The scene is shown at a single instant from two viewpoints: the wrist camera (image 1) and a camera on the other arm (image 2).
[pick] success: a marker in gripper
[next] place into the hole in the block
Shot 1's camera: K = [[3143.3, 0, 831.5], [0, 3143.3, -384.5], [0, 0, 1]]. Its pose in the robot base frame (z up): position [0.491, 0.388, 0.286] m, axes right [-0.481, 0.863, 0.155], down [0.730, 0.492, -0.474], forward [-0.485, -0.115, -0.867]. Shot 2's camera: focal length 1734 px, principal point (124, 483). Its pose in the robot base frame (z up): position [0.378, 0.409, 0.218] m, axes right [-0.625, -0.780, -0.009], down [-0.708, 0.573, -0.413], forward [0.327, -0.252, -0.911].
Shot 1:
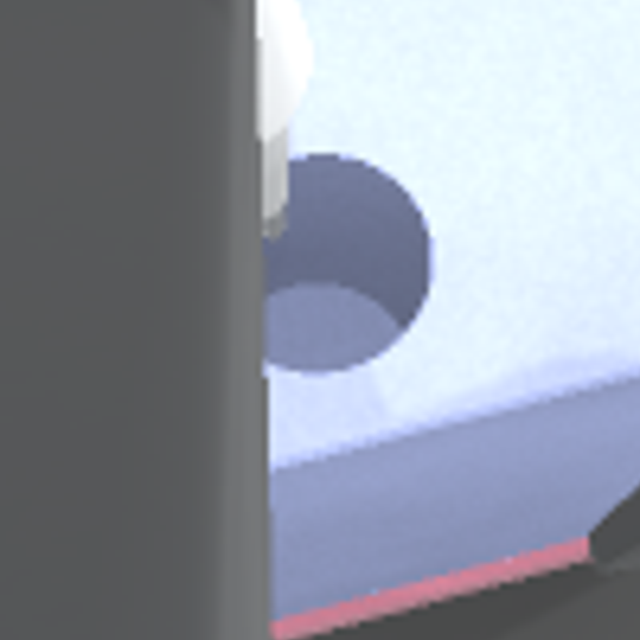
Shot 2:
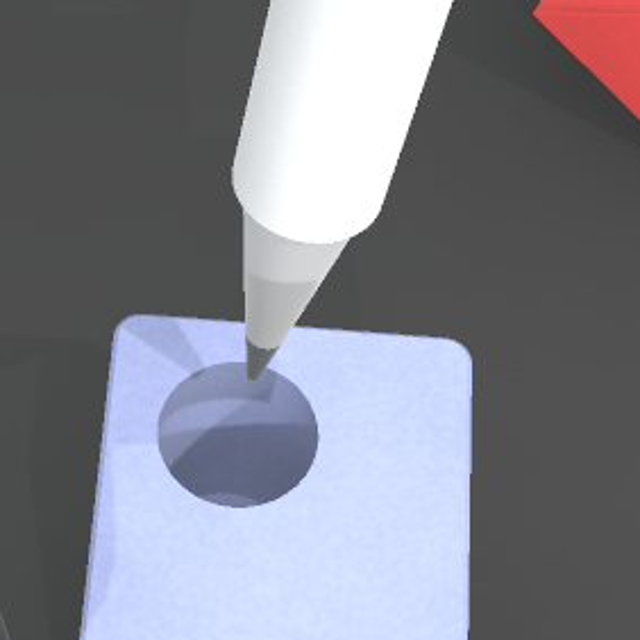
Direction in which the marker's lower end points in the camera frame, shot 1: [0.00, 0.53, 0.85]
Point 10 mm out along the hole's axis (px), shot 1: (322, 219)
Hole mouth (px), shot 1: (320, 262)
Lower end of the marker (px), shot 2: (253, 375)

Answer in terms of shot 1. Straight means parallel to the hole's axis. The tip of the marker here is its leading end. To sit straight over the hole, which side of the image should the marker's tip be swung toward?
Left

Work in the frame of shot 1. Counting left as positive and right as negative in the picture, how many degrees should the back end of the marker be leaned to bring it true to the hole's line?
-9°
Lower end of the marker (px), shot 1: (273, 231)
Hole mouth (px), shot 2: (237, 433)
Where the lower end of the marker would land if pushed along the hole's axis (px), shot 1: (273, 259)

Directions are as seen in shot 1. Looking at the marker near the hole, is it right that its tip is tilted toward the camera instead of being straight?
Yes

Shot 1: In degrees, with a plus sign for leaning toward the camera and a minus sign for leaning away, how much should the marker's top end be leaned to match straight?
+4°
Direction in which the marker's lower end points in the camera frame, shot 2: [-0.10, 0.52, 0.85]
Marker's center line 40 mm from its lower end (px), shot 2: (335, 87)

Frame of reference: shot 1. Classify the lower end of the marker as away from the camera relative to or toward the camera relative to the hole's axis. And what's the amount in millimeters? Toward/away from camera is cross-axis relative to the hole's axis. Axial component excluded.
0 mm
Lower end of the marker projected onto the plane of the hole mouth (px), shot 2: (249, 406)
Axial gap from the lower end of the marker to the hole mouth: 7 mm

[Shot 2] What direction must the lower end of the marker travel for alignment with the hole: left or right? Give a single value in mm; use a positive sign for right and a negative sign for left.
-1

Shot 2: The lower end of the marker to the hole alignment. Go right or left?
Left
